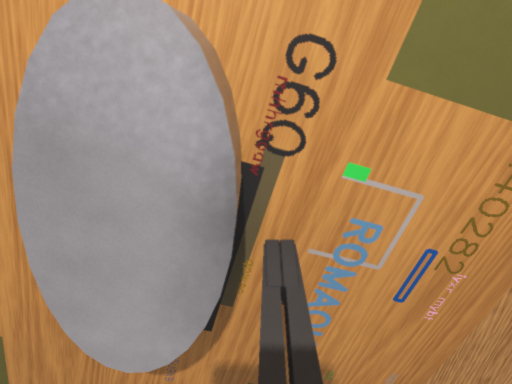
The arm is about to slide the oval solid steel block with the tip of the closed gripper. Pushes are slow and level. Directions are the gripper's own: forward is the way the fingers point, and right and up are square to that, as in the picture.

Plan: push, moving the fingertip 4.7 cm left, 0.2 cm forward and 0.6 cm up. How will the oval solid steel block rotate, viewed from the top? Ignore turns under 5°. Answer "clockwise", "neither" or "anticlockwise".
neither

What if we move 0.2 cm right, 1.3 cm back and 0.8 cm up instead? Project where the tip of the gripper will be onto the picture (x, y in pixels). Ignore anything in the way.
(287, 263)

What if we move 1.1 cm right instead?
(303, 249)

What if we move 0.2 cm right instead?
(282, 249)

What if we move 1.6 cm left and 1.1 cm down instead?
(242, 265)

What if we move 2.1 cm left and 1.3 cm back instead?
(228, 274)

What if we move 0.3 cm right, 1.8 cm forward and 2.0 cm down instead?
(280, 245)
